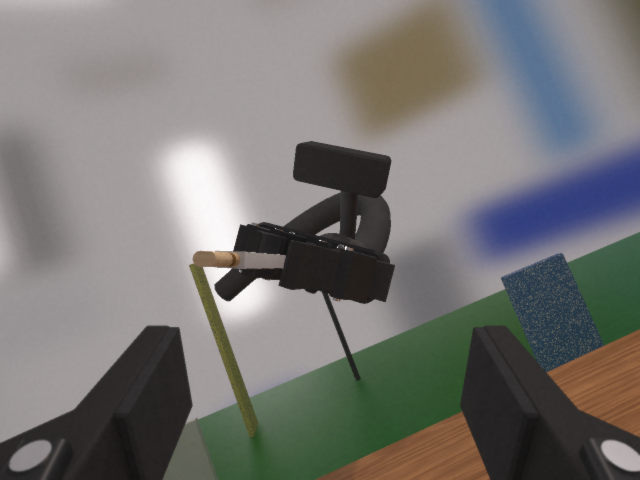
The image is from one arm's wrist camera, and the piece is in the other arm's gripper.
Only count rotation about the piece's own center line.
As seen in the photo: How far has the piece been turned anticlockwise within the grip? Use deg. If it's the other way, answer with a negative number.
13

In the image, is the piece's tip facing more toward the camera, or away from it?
toward
